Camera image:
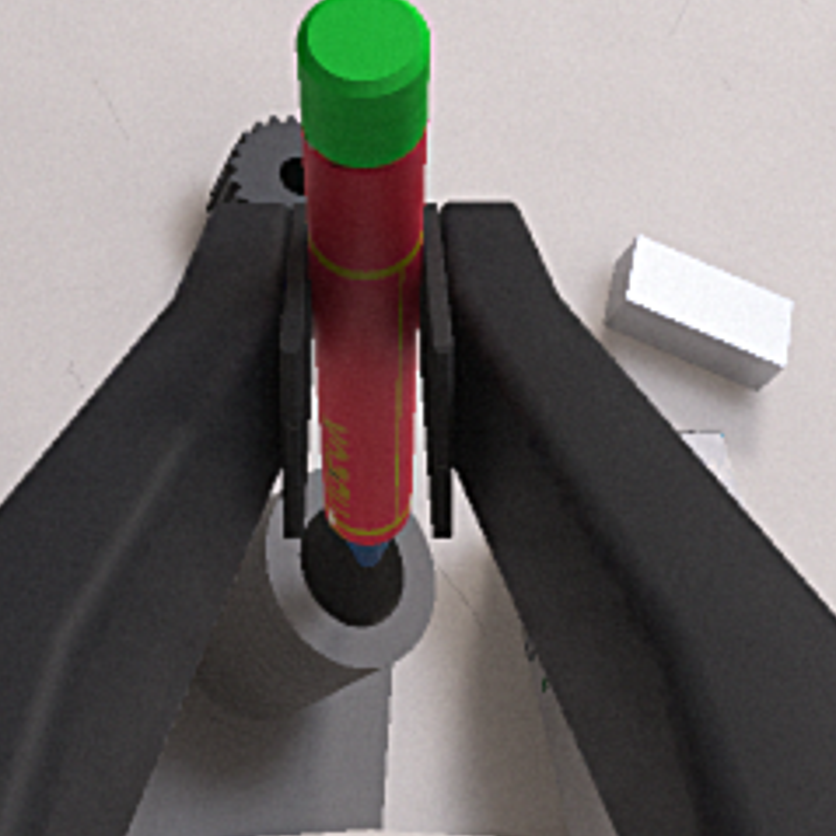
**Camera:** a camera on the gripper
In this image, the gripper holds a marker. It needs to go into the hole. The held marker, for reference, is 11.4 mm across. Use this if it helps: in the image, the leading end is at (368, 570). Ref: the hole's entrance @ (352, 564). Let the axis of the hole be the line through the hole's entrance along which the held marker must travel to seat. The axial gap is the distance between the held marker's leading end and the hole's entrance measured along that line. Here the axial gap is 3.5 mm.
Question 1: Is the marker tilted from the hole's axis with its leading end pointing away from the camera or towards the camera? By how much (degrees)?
away, 27 degrees
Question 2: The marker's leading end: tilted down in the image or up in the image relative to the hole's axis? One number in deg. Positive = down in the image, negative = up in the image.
17
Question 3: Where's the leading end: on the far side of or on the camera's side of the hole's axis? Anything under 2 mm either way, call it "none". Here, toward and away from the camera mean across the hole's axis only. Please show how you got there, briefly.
Leading end at (368, 570), hole at (352, 564)
Gap along the axis ≈ 3.5 mm
Pushed straight in, it lands at (355, 578)
Its miss has a component of 4.0 px towards the camera
Scale that way ≈ 5.71 px/mm
Offset = 4.0 / 5.71 = 0.7 mm
Final answer: none
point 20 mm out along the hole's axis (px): (428, 518)
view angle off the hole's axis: 36 degrees
